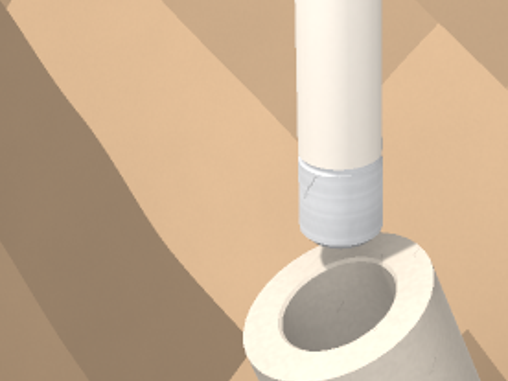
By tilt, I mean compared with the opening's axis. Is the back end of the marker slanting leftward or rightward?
It slants rightward.

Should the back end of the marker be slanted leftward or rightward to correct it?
It should be slanted leftward.

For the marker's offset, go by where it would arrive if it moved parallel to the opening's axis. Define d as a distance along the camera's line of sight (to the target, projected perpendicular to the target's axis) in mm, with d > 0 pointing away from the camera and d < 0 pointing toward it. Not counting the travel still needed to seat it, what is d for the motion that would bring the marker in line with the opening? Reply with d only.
-9.2

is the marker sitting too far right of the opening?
yes

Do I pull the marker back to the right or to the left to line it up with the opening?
left

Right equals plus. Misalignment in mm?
4.2 mm
